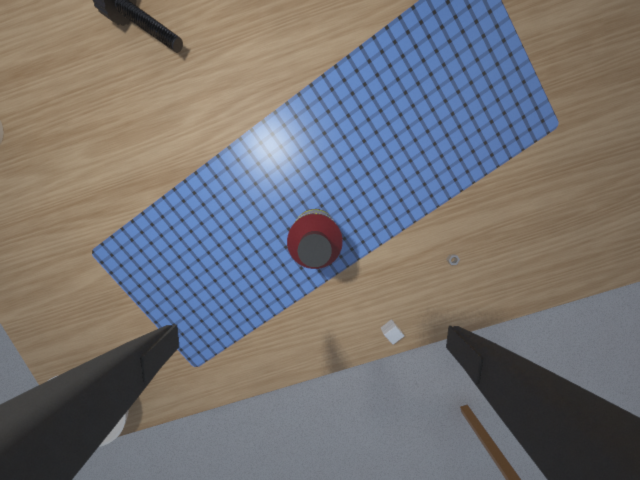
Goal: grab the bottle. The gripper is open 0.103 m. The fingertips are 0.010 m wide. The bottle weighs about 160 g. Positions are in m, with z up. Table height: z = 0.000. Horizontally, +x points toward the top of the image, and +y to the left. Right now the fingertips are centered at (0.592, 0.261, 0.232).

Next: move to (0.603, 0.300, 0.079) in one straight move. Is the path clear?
No.
